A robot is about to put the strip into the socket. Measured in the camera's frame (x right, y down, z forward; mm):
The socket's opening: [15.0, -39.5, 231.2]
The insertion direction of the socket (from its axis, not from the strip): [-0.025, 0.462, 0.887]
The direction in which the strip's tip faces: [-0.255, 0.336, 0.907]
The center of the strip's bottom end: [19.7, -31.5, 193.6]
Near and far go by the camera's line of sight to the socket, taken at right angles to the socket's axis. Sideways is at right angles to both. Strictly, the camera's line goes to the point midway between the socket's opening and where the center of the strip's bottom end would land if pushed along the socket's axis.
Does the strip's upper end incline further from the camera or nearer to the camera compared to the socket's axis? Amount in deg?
4.8° nearer
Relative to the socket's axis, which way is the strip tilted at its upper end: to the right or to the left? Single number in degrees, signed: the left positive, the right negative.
-14.3
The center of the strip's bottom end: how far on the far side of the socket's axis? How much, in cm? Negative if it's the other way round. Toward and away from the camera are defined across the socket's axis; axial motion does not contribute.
-2.34
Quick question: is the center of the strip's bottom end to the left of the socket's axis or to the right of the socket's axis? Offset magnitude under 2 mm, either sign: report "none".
right
